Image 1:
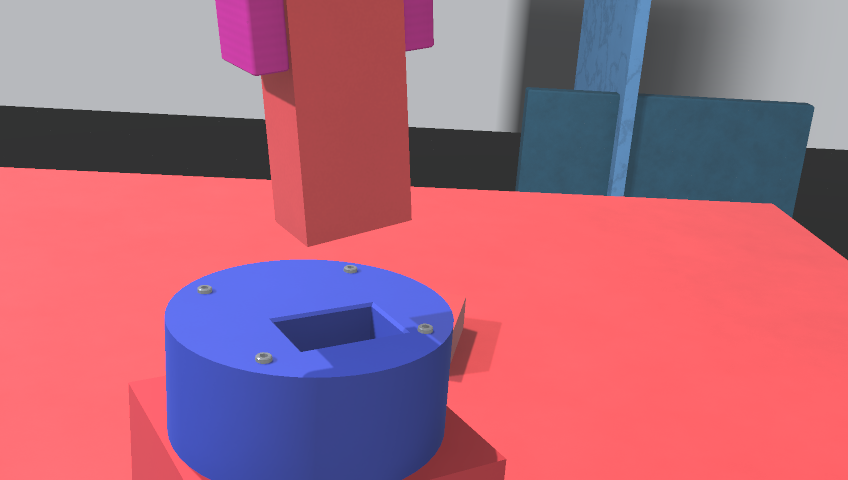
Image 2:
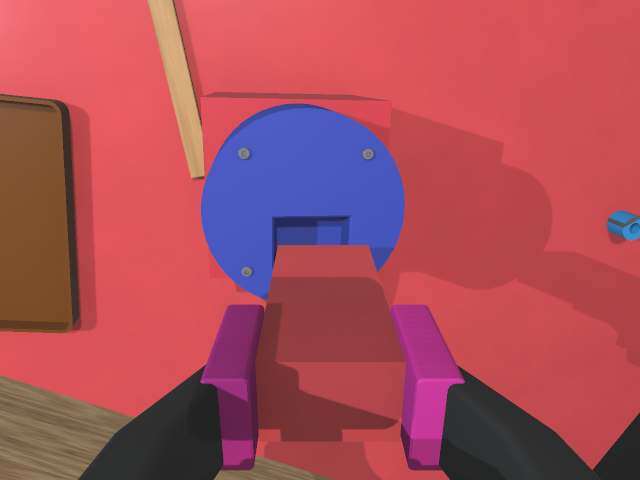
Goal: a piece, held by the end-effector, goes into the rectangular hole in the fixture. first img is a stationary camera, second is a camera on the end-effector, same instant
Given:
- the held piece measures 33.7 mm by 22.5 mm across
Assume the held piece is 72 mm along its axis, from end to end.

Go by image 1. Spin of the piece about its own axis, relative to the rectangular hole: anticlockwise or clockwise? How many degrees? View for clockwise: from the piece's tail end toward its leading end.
1° anticlockwise

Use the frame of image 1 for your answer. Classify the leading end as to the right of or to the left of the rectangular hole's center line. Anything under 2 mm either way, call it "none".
none

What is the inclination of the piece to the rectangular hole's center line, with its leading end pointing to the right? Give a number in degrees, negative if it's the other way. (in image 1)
+6

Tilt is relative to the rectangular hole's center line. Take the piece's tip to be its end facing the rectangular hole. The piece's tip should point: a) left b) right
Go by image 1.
a

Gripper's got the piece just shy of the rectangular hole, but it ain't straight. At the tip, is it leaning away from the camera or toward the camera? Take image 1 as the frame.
Away

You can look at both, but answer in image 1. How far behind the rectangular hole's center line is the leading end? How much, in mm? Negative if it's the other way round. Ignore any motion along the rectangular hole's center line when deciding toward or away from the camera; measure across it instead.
0
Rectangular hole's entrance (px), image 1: (339, 325)
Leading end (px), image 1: (343, 220)
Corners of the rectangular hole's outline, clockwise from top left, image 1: (273, 319), (371, 303), (405, 331), (302, 350)
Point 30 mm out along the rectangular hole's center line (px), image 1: (342, 233)
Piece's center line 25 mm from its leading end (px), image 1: (337, 139)
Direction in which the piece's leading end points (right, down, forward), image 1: [0.03, 0.91, 0.41]
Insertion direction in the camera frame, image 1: [-0.07, 0.94, 0.33]
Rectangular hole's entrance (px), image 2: (312, 242)
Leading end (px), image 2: (322, 272)
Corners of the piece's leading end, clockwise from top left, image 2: (277, 245), (368, 245), (365, 299), (279, 299)
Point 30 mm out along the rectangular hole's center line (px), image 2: (321, 268)
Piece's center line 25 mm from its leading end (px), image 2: (324, 304)
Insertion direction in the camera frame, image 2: [-0.12, -0.32, 0.94]
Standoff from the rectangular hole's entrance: 34 mm
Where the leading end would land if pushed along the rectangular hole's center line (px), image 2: (312, 242)
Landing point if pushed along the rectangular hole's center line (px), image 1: (339, 325)

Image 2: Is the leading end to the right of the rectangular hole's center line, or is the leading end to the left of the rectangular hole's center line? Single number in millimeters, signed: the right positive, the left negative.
0

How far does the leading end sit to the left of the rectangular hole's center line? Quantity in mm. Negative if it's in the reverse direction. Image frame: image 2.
0

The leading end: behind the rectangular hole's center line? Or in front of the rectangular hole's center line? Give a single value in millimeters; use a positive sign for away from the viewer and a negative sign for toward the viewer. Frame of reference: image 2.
0
